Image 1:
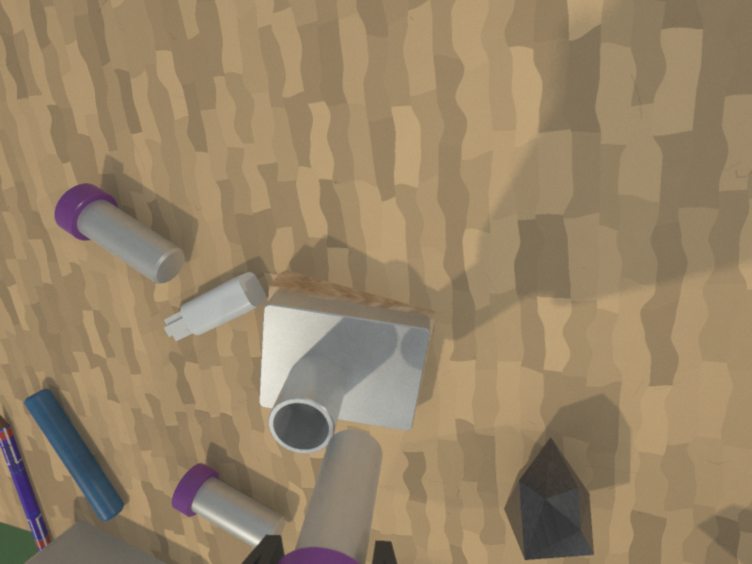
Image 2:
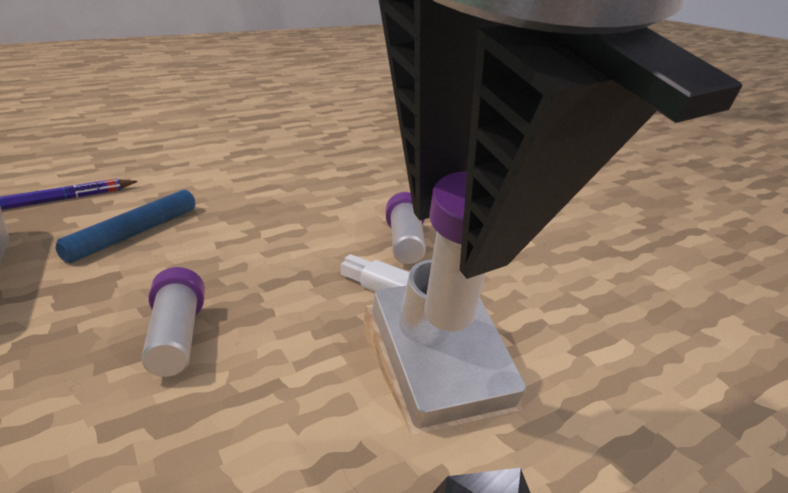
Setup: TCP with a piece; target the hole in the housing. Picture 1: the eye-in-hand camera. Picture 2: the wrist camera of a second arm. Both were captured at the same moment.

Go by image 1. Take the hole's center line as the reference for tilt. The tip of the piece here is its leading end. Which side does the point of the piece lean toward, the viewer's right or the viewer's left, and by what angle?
The viewer's right, 2°
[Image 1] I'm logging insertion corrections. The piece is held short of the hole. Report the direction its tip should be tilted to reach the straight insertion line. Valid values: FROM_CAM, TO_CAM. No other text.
FROM_CAM
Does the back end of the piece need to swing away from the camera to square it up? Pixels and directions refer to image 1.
No
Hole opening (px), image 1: (301, 426)
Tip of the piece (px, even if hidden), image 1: (355, 449)
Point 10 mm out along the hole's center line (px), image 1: (293, 447)
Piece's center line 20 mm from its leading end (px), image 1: (343, 498)
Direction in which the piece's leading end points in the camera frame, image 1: [0.13, -0.40, 0.91]
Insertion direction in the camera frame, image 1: [0.09, -0.36, 0.93]
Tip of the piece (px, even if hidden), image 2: (449, 313)
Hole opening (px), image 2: (437, 279)
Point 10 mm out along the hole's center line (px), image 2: (442, 262)
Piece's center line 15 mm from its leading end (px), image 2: (454, 285)
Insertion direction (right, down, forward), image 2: [-0.13, 0.71, 0.69]
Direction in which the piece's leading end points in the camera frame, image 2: [-0.07, 0.73, 0.68]
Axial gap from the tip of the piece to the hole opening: 2.7 mm
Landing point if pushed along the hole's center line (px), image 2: (447, 318)
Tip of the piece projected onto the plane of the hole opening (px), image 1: (356, 443)
